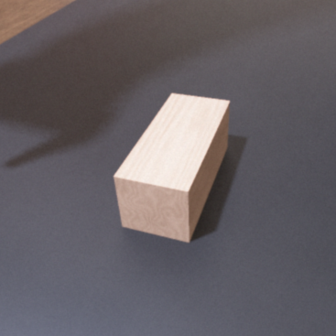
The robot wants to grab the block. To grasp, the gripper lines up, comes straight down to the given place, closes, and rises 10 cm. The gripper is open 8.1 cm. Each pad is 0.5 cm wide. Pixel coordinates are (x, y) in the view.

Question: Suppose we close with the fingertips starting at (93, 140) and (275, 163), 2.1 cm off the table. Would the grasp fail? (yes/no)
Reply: no
